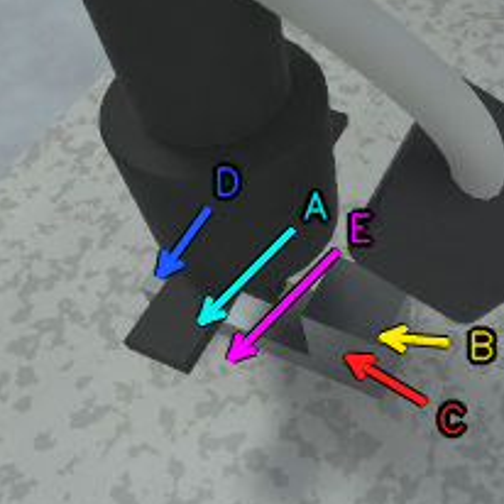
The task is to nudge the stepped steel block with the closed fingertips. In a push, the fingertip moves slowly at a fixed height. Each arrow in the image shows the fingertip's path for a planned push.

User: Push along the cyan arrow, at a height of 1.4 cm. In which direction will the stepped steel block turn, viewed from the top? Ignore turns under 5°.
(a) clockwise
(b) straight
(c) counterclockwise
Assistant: c
